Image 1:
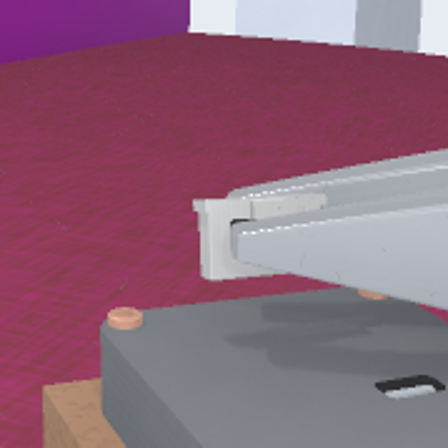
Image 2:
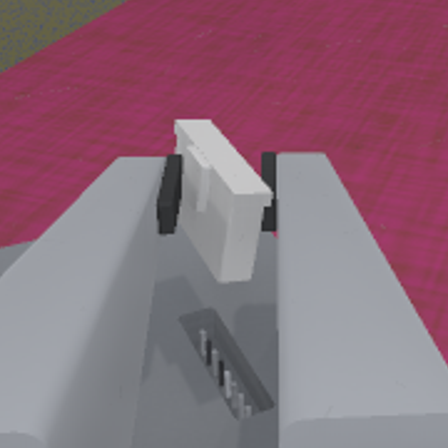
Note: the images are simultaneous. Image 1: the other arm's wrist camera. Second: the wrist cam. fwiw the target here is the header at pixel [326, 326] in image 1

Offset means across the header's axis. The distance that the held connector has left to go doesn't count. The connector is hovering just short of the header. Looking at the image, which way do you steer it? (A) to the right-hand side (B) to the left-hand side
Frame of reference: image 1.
A
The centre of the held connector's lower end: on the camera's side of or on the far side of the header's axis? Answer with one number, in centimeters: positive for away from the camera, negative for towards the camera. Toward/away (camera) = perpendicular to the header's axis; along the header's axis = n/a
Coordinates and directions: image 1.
-0.42
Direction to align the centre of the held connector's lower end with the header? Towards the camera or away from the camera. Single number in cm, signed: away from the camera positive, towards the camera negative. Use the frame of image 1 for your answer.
0.42
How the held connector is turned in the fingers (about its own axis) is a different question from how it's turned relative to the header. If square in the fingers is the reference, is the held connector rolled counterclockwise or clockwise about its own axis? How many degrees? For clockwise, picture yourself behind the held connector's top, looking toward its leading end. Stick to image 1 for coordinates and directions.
24° counterclockwise
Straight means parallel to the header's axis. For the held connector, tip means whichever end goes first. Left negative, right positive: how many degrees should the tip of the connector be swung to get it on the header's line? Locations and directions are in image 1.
-5°
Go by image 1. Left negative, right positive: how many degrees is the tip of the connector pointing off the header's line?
5°
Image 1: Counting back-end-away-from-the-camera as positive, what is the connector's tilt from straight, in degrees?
10 degrees
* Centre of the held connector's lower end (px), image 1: (262, 274)
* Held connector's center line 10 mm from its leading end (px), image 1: (261, 220)
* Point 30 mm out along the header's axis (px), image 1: (339, 173)
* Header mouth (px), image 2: (223, 358)
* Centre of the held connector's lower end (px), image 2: (206, 241)
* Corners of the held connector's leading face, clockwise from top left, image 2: (166, 205), (196, 203), (251, 281), (218, 284)
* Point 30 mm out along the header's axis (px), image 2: (216, 170)
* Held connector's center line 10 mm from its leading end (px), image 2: (216, 180)
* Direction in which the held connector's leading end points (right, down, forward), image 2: [-0.20, 0.92, 0.35]
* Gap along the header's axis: 1.10 cm
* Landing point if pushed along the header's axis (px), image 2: (209, 301)
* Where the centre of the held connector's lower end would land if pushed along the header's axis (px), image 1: (259, 329)
